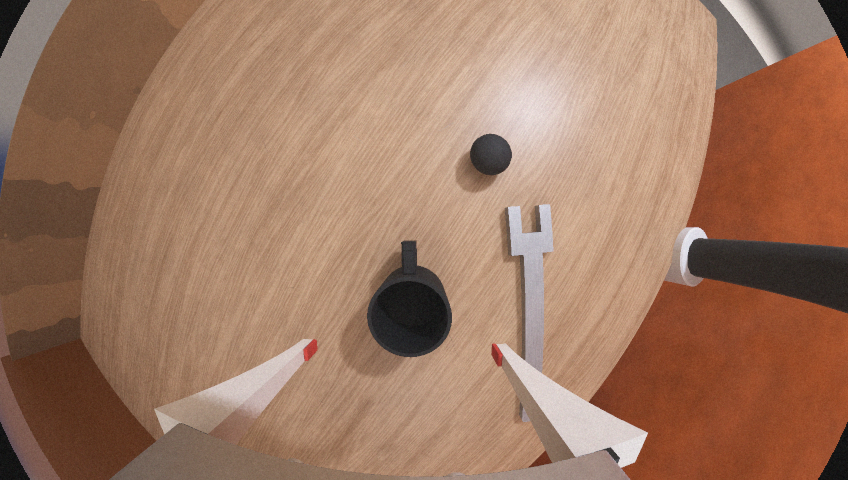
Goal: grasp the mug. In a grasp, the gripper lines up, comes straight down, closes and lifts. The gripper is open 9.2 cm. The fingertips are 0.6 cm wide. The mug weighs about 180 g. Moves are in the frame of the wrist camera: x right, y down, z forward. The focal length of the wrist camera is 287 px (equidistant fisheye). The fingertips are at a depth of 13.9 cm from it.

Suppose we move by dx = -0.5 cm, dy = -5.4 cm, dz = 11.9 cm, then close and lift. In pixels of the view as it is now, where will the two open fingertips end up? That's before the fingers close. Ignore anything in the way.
(357, 241) and (457, 242)

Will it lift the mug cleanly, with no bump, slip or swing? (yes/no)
yes

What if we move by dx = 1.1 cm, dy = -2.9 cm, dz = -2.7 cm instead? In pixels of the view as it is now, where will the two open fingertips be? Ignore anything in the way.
(314, 304) and (533, 306)

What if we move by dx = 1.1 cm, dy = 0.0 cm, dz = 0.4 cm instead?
(339, 343) and (510, 345)
